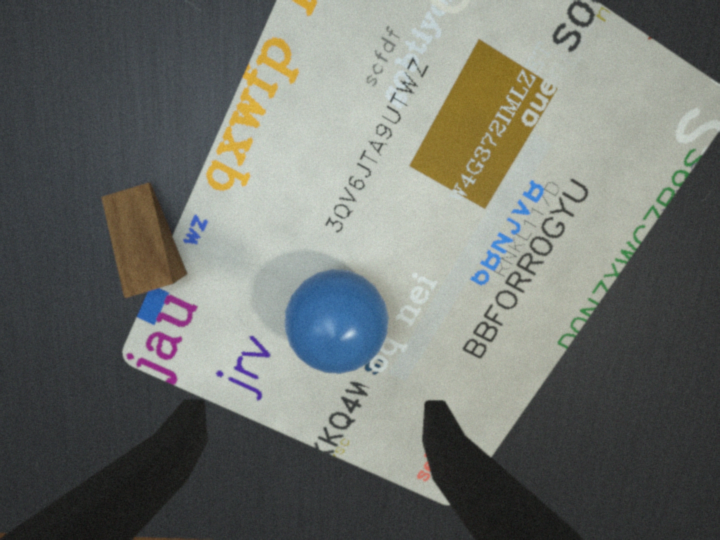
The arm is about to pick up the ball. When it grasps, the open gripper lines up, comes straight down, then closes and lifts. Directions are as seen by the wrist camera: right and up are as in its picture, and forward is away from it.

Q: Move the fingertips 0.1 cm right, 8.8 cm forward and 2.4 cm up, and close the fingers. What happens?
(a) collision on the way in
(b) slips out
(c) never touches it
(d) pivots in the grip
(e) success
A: b
